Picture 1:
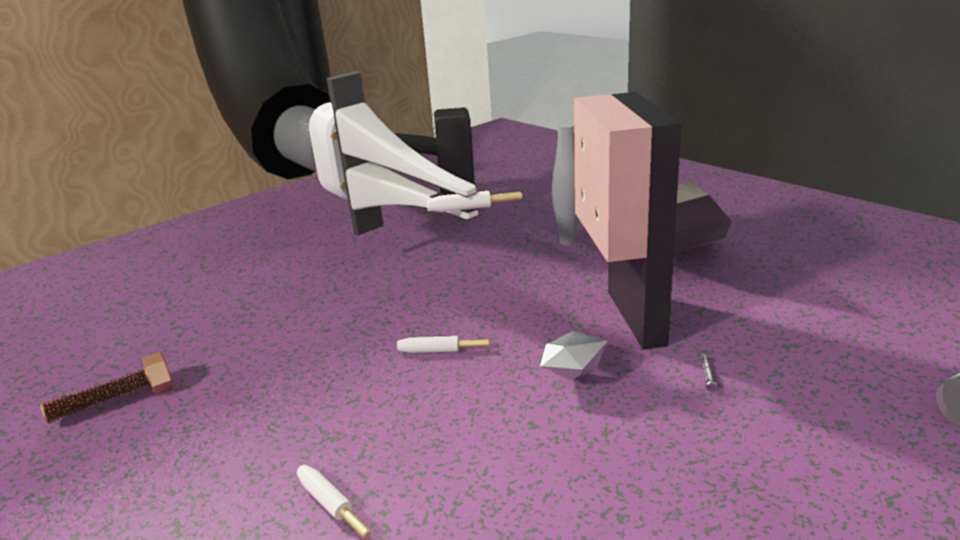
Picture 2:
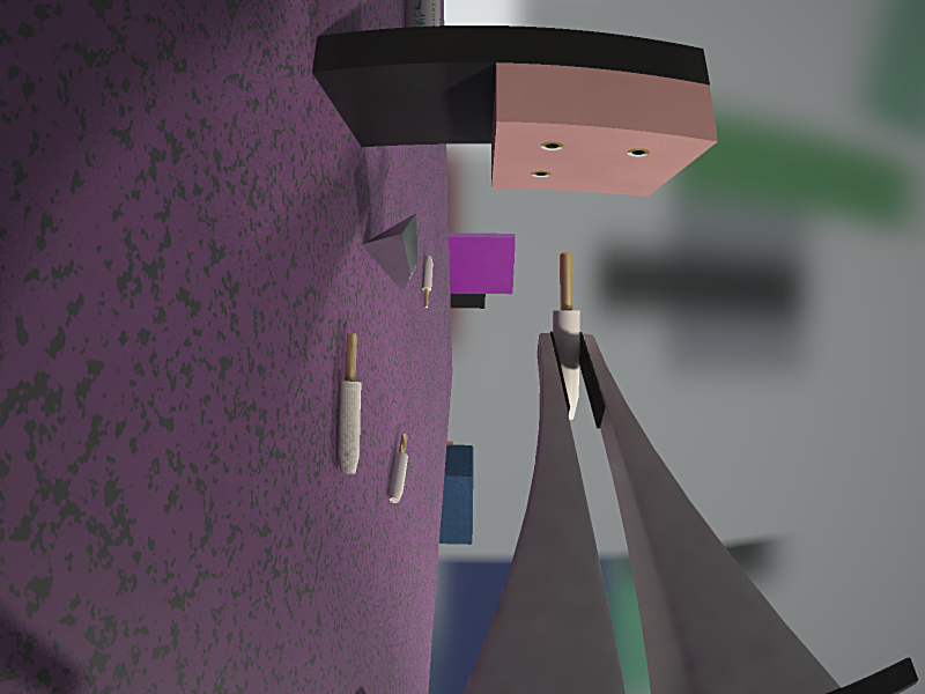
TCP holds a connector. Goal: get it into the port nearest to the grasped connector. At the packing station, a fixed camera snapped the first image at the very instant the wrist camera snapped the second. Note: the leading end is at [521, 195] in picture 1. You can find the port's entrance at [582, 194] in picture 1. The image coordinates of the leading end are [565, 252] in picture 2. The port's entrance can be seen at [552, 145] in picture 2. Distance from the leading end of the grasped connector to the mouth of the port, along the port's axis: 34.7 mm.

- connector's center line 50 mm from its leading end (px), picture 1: [430, 205]
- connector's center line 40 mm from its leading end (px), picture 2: [565, 381]
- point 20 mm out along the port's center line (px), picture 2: [553, 205]
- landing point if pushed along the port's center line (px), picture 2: [563, 148]
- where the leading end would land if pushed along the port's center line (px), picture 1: [583, 188]

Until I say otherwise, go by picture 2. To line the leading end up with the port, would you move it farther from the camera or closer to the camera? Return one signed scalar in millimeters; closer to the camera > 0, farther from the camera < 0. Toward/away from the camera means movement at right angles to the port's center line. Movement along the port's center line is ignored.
+2.5

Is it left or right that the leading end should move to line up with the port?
left

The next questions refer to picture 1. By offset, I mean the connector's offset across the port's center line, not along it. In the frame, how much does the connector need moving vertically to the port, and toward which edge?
3.0 mm, toward the bottom edge

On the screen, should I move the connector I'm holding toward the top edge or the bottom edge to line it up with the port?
bottom
